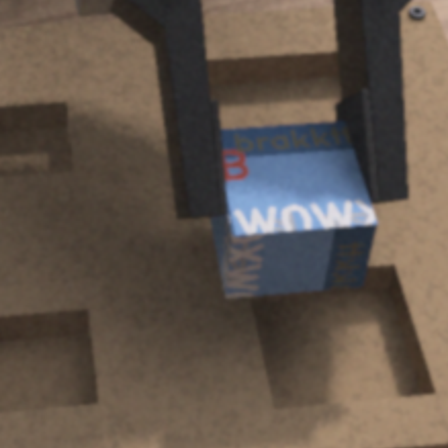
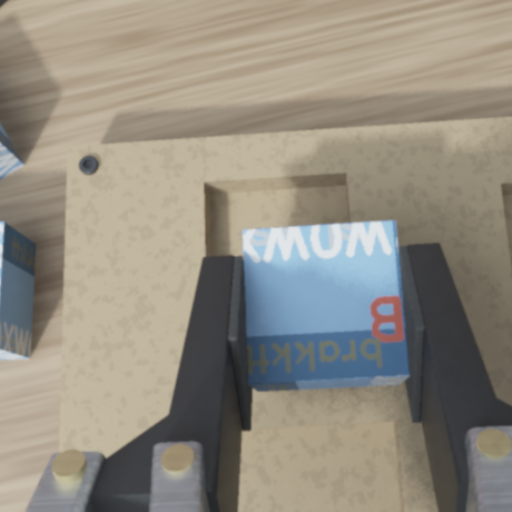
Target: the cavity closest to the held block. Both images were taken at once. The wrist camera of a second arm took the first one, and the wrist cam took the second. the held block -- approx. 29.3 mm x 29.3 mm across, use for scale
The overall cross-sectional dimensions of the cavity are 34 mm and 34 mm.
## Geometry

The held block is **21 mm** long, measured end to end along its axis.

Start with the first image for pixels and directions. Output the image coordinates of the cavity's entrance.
(337, 333)
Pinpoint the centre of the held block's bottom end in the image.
(281, 238)
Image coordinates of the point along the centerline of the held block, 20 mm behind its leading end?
(290, 177)
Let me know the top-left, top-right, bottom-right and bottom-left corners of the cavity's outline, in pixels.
(245, 276), (394, 264), (436, 393), (274, 409)
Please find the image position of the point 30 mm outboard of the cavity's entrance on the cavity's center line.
(356, 244)
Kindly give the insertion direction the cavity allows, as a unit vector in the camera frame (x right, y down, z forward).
[-0.02, 0.70, 0.72]
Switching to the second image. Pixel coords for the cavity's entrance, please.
(278, 246)
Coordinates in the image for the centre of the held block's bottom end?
(324, 318)
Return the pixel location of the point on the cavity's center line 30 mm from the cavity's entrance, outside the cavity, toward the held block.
(268, 208)
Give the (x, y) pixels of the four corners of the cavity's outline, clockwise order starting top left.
(203, 181), (346, 172), (357, 315), (206, 323)
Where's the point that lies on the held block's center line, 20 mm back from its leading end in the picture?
(323, 300)
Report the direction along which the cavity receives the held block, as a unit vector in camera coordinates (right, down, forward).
[0.06, 0.26, 0.96]
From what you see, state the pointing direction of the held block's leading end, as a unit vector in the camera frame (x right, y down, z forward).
[0.06, 0.26, 0.96]
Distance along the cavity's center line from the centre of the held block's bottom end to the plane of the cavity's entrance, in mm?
10 mm
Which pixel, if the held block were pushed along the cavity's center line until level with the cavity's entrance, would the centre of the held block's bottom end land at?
(324, 325)
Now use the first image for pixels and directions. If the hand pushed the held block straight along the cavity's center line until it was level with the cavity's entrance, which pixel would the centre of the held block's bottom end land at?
(277, 267)
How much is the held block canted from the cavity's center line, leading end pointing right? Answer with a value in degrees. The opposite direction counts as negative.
0
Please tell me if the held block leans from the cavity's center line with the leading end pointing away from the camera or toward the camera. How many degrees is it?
0 degrees
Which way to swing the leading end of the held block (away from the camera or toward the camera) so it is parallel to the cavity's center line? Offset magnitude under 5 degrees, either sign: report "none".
none
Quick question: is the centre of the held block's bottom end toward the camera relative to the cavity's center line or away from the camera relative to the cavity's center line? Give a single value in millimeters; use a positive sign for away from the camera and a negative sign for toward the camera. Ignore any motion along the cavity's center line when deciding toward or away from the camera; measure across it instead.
14
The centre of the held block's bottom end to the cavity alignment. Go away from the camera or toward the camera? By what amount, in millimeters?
Toward, 14 mm
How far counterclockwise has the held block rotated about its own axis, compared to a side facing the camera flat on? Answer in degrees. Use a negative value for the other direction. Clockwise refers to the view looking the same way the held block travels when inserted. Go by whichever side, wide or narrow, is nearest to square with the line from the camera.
18
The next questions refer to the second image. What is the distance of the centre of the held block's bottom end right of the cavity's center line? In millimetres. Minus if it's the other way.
10
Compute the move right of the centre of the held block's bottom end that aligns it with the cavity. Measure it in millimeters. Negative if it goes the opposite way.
-10
